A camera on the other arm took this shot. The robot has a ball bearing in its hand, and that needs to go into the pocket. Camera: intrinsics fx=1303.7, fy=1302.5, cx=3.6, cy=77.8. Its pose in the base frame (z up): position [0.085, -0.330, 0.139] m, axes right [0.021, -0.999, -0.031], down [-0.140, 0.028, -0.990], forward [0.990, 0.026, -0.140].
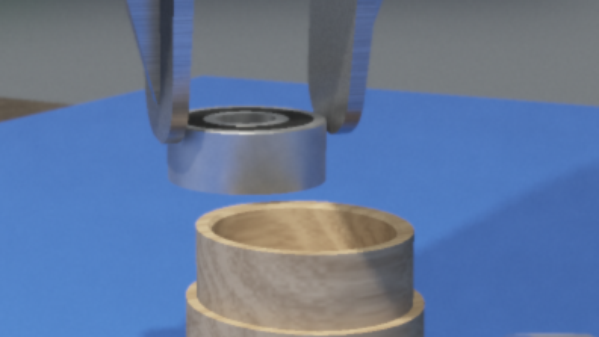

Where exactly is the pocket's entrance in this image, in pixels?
(303, 225)
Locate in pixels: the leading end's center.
(246, 177)
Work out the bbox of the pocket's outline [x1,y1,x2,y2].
[211, 204, 396, 249]
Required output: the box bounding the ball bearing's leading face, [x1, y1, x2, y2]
[168, 161, 325, 195]
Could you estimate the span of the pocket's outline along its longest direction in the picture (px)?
185
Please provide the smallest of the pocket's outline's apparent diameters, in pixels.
46
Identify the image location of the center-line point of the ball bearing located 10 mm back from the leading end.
(245, 130)
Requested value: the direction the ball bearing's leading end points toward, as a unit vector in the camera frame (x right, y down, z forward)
[0.03, 0.99, 0.14]
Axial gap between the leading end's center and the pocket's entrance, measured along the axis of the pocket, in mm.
2.1 mm
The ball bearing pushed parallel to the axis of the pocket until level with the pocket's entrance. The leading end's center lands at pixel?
(246, 187)
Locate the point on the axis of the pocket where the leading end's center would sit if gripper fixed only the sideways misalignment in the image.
(303, 214)
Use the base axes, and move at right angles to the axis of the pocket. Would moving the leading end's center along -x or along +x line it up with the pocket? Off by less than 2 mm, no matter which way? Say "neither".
-x
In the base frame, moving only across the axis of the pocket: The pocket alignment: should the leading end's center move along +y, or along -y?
-y
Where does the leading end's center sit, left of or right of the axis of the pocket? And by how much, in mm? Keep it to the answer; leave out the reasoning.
11.0 mm left
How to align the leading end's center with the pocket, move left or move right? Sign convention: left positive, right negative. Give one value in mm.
-11.0
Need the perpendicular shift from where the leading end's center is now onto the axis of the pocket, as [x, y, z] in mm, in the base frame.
[-32.9, -5.3, 0.0]
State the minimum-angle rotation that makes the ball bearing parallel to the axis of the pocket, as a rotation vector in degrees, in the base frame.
[0, 0, 0]
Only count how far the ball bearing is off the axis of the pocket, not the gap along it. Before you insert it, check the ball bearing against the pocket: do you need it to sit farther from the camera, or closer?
Closer
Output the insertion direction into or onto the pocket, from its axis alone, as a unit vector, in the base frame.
[0.00, 0.00, -1.00]
